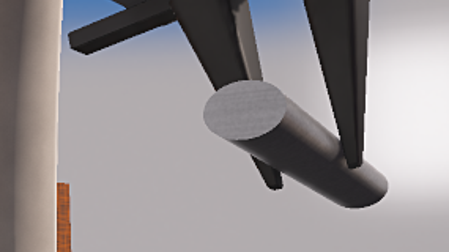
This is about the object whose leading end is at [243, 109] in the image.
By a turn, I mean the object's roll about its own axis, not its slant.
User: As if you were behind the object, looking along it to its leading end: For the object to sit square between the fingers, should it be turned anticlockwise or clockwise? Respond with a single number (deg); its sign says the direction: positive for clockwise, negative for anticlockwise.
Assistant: 12
